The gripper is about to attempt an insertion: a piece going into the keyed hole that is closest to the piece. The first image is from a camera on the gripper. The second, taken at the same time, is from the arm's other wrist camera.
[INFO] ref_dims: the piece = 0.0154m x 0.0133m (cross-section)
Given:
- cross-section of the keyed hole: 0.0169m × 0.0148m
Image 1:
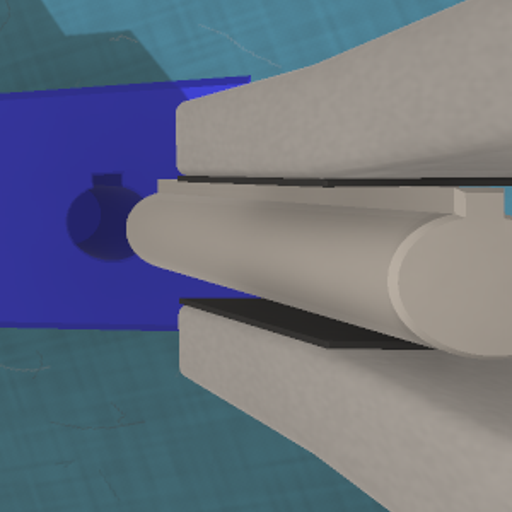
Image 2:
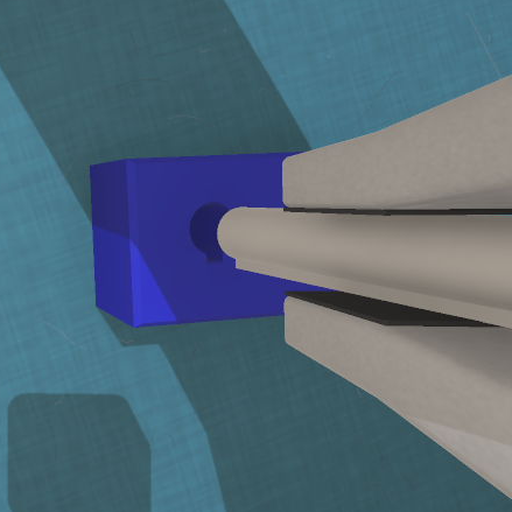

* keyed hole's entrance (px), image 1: [111, 223]
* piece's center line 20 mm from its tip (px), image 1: [251, 244]
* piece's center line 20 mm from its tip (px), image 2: [322, 242]
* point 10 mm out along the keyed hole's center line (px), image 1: [137, 228]
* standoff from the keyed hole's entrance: 12.6 mm
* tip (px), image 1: [169, 229]
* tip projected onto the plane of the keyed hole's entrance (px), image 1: [132, 222]
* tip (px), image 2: [240, 233]

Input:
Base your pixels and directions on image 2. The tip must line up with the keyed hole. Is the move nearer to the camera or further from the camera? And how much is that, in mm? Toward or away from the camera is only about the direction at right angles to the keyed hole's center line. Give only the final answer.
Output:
3.5 mm further

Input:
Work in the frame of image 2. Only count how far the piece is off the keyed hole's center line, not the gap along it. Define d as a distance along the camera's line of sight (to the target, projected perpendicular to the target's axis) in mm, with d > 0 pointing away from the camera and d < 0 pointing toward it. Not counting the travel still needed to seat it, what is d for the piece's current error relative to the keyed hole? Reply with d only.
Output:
-3.5
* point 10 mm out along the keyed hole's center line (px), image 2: [244, 231]
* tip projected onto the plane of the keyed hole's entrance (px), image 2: [203, 229]
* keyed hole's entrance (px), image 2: [214, 228]

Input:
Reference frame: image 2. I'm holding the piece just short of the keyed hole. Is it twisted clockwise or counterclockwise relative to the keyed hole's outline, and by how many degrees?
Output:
Clockwise, 2 degrees.

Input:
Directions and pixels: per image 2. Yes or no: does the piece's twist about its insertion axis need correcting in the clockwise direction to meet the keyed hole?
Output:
No
